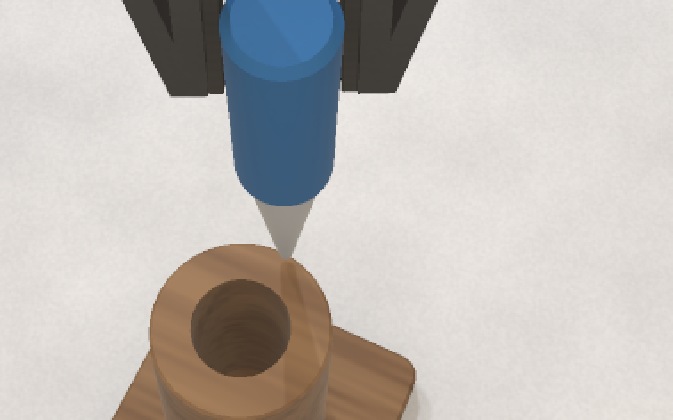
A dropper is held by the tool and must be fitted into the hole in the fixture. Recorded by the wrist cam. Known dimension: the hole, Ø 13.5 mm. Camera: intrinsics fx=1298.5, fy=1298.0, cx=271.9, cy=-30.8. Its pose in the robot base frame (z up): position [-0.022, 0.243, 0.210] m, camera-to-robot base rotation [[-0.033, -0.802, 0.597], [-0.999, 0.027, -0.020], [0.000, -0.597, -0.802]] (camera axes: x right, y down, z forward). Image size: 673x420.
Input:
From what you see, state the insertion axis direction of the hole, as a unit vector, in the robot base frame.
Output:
[0.00, 0.00, -1.00]
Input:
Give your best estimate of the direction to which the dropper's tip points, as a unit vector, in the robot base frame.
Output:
[0.13, -0.02, -0.99]
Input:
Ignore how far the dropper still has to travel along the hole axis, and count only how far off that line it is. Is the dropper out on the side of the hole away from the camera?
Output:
Yes
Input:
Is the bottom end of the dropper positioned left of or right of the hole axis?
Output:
right
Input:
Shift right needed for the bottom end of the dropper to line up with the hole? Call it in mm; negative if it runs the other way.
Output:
-6
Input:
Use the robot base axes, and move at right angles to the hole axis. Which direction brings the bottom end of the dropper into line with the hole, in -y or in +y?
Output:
+y
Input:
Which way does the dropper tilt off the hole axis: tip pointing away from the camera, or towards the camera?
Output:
away
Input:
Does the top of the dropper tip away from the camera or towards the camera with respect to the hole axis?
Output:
towards
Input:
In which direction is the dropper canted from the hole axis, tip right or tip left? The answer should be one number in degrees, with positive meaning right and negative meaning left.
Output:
1
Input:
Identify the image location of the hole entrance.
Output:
[240, 327]
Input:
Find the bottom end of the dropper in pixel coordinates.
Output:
[285, 252]
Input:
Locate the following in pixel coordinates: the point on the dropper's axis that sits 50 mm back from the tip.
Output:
[283, 109]
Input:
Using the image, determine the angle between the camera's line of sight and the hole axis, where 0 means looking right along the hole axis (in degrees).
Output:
21 degrees
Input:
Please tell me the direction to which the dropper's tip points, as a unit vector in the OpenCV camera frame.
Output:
[0.01, 0.49, 0.87]
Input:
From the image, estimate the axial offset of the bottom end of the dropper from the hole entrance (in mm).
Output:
2 mm
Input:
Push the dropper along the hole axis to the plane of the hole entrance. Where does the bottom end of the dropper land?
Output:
[285, 256]
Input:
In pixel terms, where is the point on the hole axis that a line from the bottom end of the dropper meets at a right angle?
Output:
[240, 323]
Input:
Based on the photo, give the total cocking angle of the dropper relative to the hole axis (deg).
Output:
8 degrees
